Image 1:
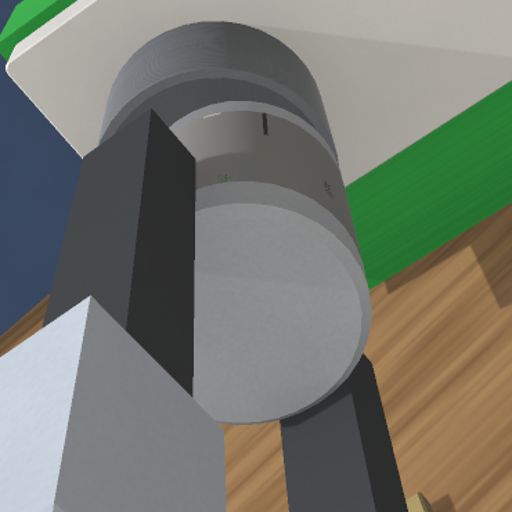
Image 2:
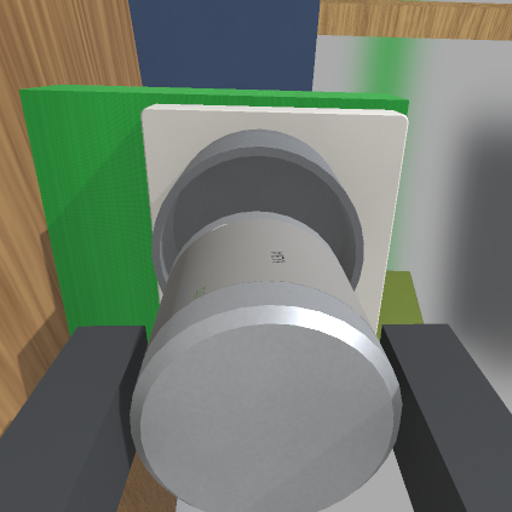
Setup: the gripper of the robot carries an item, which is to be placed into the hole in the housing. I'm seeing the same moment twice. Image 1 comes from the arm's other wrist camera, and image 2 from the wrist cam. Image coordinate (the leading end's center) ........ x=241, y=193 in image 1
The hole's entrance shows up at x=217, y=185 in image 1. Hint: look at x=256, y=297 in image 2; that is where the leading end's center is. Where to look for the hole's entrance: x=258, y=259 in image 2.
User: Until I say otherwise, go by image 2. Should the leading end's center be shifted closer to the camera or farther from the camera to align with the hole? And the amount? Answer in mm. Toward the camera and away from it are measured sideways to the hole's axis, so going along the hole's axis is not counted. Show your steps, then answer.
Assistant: Image 2: leading end at x=256, y=297, hole at x=258, y=259
Image 1: leading end at x=241, y=193, hole at x=217, y=185
Let g be the gap along the axis, d the offset away from image 2's camera, and s the offset to the right in image 2
s ≈ -0.2 mm
In image 2 it looks 9.6 mm out along the axis: 0.34 g + 0.94 d = 9.6
In image 1 it looks 2.1 mm out along the axis: 0.44 g - 0.5 d - 0.74 s = 2.1
Solving: g = 11.4 mm, d = 6.1 mm
So: Closer, 6.1 mm

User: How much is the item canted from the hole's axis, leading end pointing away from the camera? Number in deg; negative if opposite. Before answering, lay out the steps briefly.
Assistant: If it were straight, the item would be seen about 24° from end-on
It's seen about 24° from end-on
Its back end leans 24 - 24 = 0°
So: 0

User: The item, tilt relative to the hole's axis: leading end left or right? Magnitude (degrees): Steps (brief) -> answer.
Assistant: Leading end at x=256, y=297
50 mm back along its center line: x=267, y=415
If it were straight, that would be at x=253, y=415
The difference has a component of 13.4 px right
At about 5.74 px/mm, that's 13.4 / 5.74 = 2.3 mm
Its back end leans asin(2.3 / 50) = 3° that way, so its leading end points left
So: Left, 3°
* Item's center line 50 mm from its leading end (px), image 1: x=243, y=309
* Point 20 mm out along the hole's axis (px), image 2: x=257, y=288
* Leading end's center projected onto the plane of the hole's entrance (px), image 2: x=256, y=280
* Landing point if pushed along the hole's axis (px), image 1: x=239, y=172
